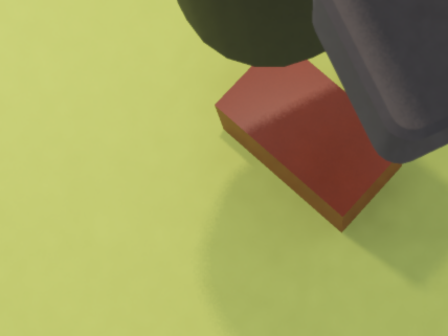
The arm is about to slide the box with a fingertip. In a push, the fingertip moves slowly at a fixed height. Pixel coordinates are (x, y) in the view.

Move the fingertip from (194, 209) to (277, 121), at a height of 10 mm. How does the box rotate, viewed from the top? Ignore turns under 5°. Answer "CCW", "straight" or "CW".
CW
